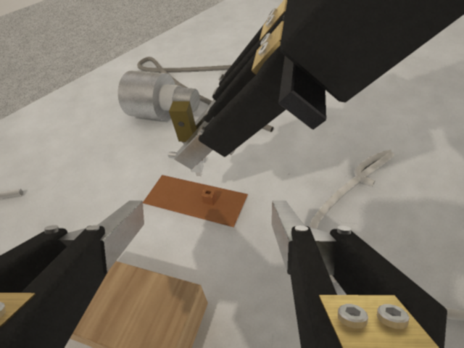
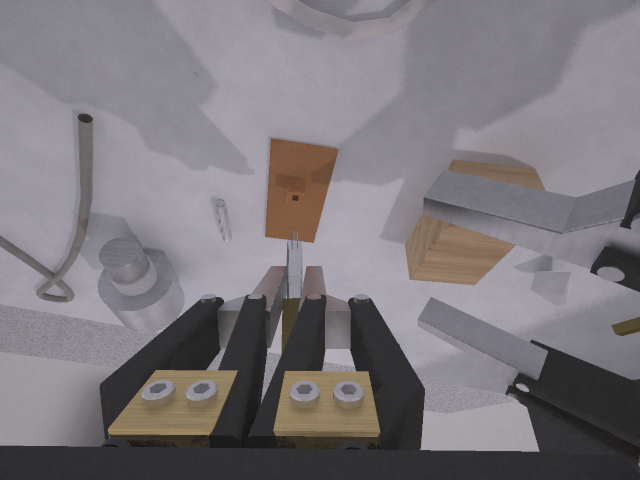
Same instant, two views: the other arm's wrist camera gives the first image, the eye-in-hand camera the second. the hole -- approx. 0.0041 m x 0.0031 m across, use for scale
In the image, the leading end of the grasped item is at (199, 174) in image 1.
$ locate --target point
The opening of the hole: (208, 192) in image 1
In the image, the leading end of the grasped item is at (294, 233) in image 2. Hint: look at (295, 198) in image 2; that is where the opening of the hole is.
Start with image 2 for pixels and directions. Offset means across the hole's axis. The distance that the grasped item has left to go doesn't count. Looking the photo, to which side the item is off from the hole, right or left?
Right
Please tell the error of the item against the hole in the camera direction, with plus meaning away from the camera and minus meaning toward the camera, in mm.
+3.1 mm
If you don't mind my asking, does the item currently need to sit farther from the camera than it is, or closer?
closer
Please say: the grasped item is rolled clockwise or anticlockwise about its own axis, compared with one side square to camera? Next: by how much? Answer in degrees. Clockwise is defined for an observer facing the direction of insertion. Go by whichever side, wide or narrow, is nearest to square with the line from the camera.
Hard to tell from this view: somewhere between 18 degrees clockwise and 32 degrees anticlockwise. A closer look or another angle would help.
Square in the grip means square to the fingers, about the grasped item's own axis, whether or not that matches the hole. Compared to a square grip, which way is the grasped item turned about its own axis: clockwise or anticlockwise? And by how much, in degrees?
Unclear from this view: somewhere between 23 degrees clockwise and 27 degrees anticlockwise. I'd look again from closer, or from another side.
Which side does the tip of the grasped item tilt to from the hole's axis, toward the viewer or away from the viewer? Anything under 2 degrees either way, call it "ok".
ok
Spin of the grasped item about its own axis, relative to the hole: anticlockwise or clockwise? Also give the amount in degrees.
Unclear from this view: probably between 3 degrees clockwise and 47 degrees anticlockwise. A closer look or another angle would help.
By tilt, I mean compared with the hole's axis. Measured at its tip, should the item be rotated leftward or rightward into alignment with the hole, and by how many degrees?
Rightward, 4°
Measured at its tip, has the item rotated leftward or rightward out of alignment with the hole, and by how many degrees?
Leftward, 4°
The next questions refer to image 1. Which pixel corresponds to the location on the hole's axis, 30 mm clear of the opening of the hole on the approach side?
(201, 163)
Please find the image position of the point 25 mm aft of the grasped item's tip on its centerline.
(192, 150)
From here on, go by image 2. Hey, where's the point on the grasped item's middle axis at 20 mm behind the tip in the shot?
(294, 268)
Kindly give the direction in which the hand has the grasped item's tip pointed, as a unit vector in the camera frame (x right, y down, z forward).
[-0.04, -0.81, 0.58]
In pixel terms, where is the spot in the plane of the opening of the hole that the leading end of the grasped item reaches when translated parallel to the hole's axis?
(297, 202)
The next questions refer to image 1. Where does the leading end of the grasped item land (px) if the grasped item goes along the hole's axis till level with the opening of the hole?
(203, 193)
